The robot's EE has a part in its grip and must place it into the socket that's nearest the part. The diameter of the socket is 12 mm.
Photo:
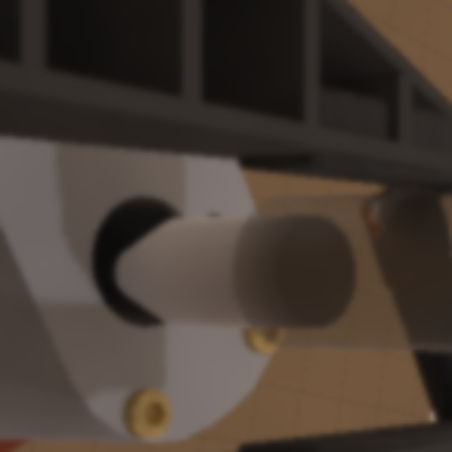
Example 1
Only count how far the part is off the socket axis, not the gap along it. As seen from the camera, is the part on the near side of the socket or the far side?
near
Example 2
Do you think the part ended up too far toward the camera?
Yes
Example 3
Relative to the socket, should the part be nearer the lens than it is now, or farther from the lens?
Farther
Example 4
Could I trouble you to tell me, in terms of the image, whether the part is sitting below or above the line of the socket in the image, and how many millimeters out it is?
Below, 1.1 mm
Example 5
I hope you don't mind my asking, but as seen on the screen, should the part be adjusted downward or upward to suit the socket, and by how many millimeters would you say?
Upward, 1.1 mm
